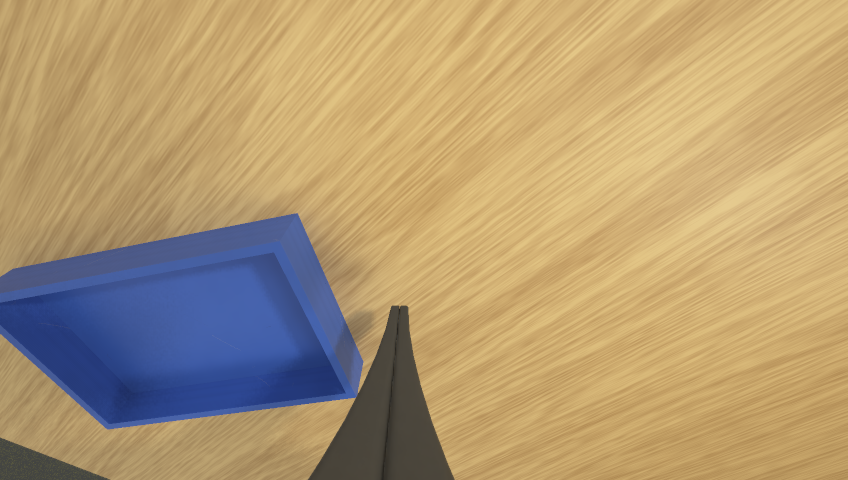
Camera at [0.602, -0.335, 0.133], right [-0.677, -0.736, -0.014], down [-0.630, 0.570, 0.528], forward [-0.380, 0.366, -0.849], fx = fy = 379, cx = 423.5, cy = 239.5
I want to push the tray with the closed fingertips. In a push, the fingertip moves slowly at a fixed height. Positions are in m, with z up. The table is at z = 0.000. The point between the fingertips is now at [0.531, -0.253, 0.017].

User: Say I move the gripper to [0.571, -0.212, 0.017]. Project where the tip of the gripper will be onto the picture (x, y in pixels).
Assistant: [258, 309]

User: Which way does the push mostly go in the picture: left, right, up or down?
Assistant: left

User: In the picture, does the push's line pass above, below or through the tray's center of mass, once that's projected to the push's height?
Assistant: Above it

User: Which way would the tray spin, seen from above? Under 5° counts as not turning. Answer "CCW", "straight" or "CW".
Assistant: CCW
